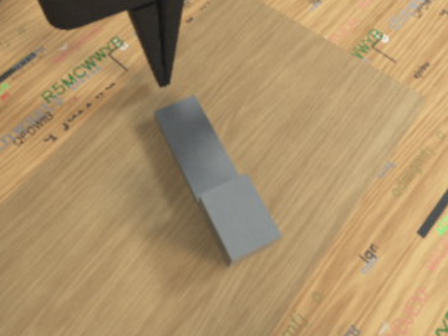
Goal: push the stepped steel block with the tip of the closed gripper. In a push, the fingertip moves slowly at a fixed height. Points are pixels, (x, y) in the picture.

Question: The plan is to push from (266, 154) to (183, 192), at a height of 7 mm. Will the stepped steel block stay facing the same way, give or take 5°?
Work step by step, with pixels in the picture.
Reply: In the picture, it goes mostly left.
The center of mass is at (219, 189).
The push's line passes above the center of mass.
Pushing left, above the center of mass, turns it counterclockwise.
Answer: No
